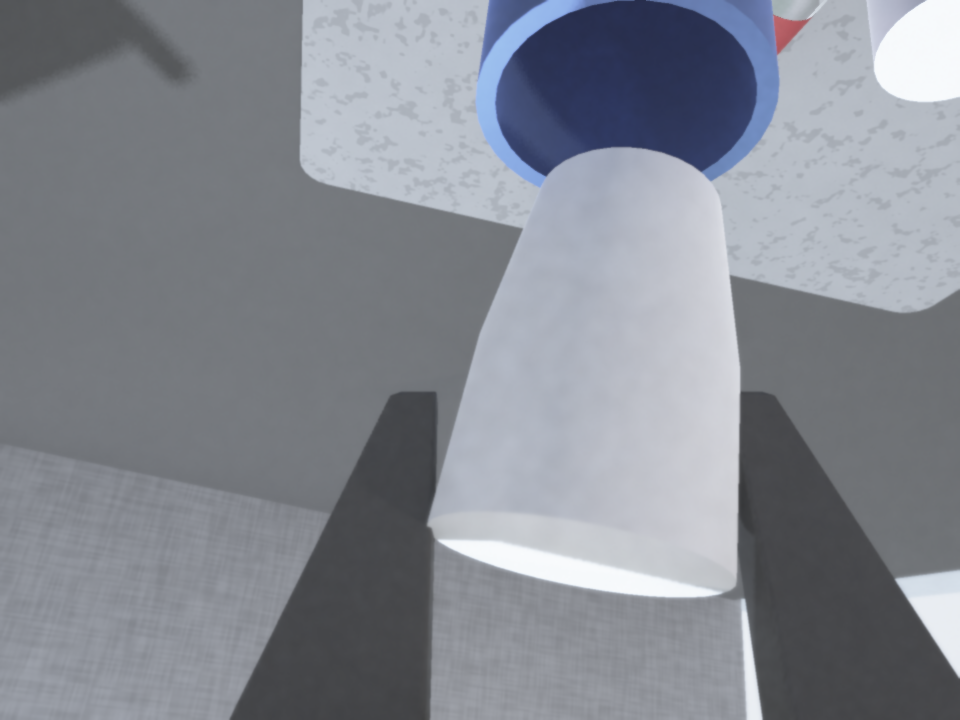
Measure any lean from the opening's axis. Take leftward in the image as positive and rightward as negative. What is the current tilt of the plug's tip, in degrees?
-6°
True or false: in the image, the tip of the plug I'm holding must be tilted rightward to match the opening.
False
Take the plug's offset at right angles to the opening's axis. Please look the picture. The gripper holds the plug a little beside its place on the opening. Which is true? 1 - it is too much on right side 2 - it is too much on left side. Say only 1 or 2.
1
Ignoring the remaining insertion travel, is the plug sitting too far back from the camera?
Yes.
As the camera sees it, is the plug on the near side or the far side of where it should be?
the far side
